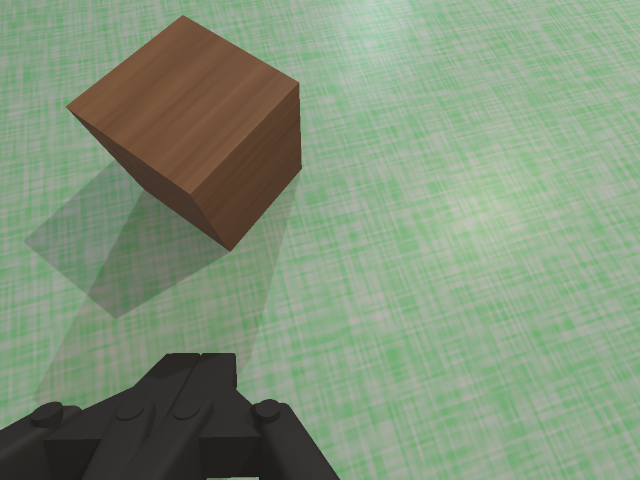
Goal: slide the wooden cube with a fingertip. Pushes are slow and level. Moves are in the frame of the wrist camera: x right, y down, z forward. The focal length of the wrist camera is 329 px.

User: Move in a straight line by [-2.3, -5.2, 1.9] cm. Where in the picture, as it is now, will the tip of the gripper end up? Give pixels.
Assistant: [150, 180]

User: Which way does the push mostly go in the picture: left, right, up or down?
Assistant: up

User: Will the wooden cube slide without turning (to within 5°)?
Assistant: No

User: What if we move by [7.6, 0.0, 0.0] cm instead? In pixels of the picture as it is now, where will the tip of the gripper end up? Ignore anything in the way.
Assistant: [493, 368]
